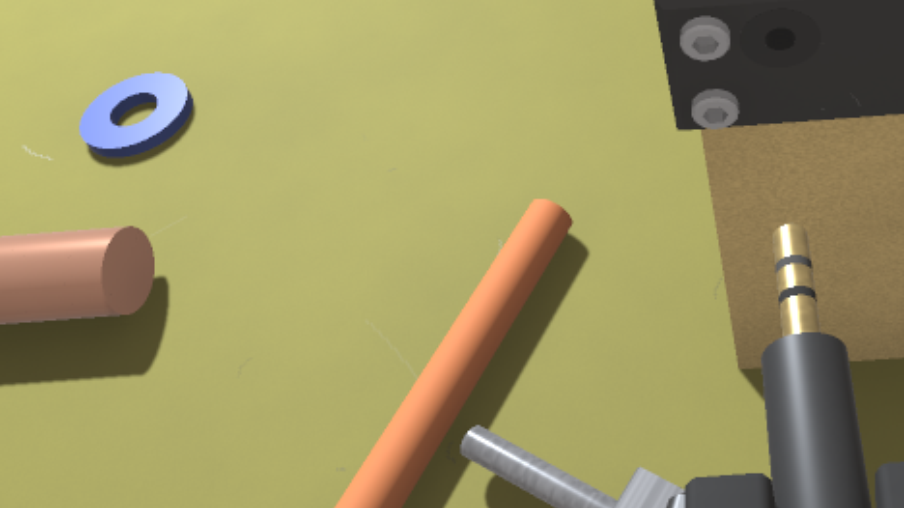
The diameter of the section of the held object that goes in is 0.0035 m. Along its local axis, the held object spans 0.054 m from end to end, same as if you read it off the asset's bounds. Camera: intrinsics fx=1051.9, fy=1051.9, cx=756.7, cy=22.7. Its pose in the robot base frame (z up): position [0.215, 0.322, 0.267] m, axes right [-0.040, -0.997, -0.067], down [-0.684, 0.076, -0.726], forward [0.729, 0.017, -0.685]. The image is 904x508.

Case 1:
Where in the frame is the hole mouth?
[780, 39]
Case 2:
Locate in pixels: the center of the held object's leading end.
[789, 231]
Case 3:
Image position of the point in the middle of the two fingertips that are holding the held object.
[825, 504]
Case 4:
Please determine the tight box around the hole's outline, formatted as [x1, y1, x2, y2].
[764, 27, 795, 50]
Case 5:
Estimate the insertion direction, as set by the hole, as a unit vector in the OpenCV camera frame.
[-0.04, -0.68, 0.73]
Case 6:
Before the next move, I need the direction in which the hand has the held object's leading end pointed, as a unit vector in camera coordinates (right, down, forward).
[-0.07, -0.66, 0.75]
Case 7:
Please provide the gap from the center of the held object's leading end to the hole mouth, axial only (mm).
27.4 mm
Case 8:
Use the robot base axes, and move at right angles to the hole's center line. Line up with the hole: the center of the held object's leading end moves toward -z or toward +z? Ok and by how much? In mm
+z, 0.1 mm
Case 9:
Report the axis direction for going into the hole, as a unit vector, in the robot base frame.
[1.00, 0.00, 0.00]
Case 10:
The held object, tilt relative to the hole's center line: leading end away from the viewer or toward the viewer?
away
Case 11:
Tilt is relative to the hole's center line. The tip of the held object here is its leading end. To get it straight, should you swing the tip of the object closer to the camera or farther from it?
closer
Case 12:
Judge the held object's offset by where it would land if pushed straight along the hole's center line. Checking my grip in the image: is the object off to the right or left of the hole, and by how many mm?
Left, 0.6 mm
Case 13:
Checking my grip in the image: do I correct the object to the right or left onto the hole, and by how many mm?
Right, 0.6 mm
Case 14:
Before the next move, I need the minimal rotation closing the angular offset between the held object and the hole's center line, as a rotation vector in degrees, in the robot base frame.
[0, -2, -2]
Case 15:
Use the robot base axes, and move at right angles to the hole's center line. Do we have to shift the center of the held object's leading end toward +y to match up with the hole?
no
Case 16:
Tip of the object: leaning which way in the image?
Left
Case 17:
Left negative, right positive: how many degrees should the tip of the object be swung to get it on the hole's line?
2°
